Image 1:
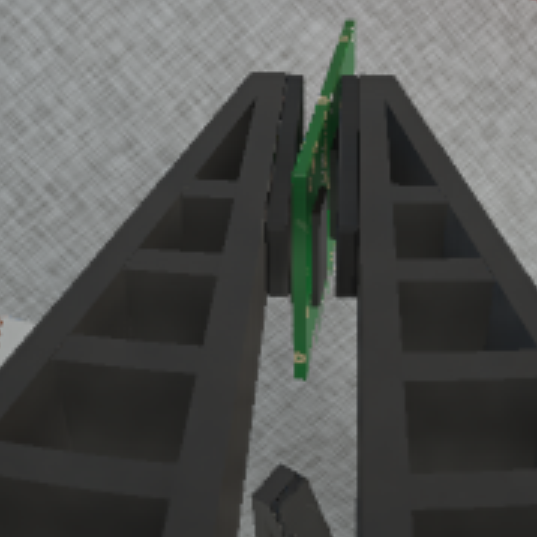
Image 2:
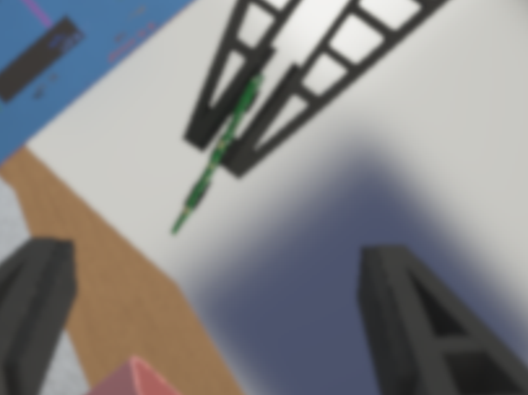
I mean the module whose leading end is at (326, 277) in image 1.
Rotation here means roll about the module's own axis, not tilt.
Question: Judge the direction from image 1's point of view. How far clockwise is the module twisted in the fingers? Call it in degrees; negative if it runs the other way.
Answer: +7.2
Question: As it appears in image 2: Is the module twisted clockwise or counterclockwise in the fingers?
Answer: Counterclockwise
